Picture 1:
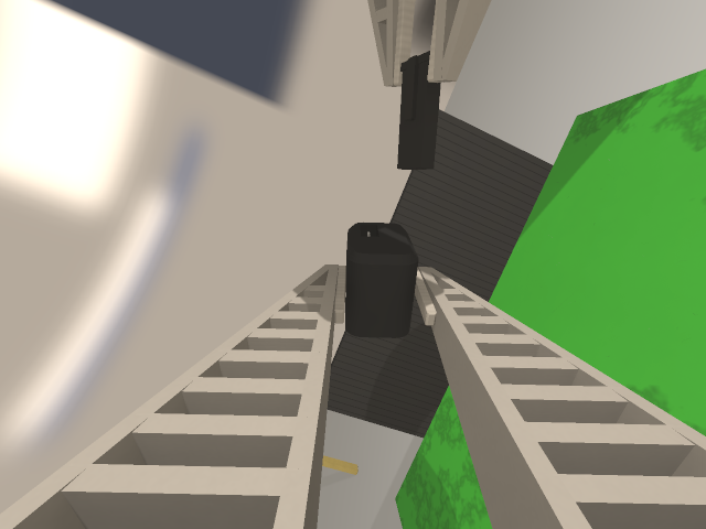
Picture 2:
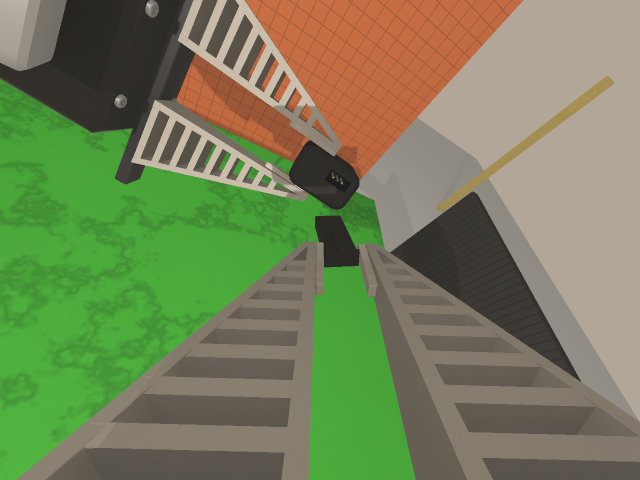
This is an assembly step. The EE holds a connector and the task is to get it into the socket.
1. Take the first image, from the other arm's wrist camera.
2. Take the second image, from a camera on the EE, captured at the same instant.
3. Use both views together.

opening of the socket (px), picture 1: (369, 230)
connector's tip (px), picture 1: (414, 169)
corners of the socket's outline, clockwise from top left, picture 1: (360, 224), (376, 225), (379, 236), (360, 236)
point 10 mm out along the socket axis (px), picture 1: (370, 199)
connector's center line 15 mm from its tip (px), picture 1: (418, 114)
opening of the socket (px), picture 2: (337, 181)
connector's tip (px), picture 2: (327, 220)
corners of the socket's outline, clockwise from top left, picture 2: (331, 169), (351, 182), (344, 192), (324, 179)
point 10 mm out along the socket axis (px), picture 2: (339, 186)
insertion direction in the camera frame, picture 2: [0.00, -0.43, 0.90]
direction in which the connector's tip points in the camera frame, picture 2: [-0.14, -0.50, 0.85]
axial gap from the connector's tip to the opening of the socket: 18.8 mm
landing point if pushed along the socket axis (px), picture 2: (326, 206)
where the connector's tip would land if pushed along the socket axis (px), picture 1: (408, 228)

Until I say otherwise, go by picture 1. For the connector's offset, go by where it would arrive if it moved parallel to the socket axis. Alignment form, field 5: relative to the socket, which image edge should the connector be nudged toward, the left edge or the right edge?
Left edge

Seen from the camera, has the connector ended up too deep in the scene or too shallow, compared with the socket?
Too deep

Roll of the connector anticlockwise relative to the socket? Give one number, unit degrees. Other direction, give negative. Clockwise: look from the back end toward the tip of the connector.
32

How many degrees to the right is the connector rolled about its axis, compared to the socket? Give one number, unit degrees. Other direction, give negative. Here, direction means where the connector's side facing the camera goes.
32

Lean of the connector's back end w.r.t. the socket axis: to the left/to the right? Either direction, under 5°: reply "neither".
neither

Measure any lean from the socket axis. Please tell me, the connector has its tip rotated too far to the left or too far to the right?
Too far to the right.

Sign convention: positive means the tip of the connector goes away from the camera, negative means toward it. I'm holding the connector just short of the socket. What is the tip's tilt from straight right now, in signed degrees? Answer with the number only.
-10

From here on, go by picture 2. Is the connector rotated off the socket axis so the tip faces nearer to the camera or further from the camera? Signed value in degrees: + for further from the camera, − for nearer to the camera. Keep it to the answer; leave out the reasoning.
-7
